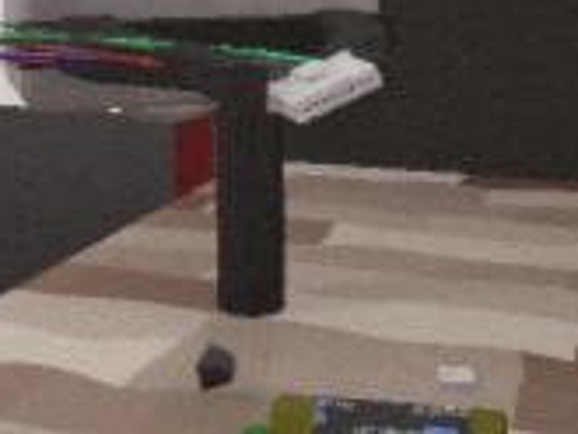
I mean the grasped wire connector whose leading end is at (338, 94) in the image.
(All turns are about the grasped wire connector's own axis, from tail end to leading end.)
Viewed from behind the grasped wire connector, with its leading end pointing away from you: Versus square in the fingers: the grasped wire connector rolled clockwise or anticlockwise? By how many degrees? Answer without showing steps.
Clockwise, 22°
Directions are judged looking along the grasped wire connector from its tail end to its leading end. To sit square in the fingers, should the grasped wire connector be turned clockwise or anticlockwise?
Anticlockwise
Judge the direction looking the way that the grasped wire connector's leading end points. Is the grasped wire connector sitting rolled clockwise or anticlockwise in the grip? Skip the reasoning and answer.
Clockwise
